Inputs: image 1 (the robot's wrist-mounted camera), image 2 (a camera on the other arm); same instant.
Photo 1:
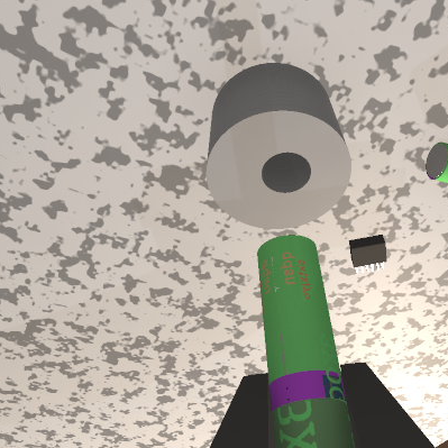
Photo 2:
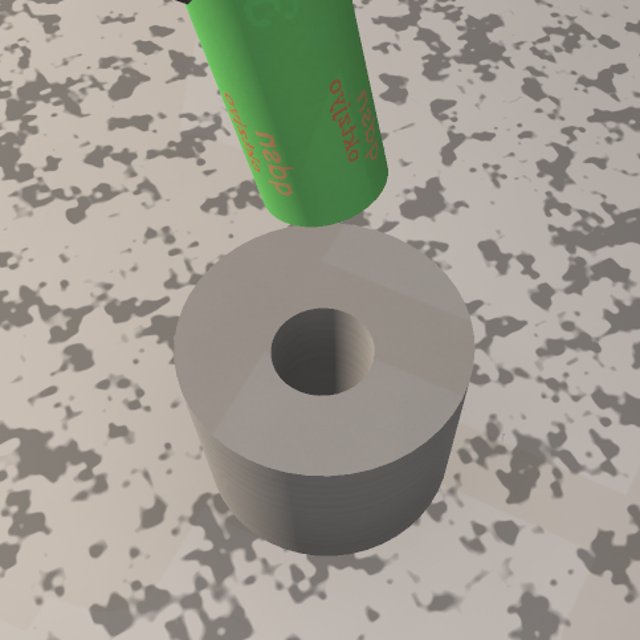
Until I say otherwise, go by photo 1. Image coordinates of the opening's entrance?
(286, 173)
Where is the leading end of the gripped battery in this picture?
(286, 250)
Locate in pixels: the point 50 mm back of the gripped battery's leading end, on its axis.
(308, 404)
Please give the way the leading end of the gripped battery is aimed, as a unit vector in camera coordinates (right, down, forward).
[-0.09, -0.75, 0.65]
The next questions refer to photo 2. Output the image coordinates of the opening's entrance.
(322, 350)
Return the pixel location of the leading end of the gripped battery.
(324, 182)
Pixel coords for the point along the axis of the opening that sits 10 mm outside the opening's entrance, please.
(321, 323)
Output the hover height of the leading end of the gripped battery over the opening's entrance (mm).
45.9 mm
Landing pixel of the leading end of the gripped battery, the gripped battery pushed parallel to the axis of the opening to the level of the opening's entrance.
(330, 336)
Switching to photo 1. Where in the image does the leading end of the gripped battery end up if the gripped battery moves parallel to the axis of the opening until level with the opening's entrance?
(277, 174)
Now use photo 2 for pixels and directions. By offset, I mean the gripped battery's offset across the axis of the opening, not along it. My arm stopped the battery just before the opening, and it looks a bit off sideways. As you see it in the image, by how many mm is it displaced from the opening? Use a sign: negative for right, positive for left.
-1.6 mm
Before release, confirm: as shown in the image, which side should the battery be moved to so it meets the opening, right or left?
Left
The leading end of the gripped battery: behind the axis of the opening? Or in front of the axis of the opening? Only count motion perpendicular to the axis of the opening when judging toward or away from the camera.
behind
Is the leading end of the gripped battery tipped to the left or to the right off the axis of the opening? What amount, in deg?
right, 12 degrees
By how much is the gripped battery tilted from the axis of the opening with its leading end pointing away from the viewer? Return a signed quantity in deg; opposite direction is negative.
-5
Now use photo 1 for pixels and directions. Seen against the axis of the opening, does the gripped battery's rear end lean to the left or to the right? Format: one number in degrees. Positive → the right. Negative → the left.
+1
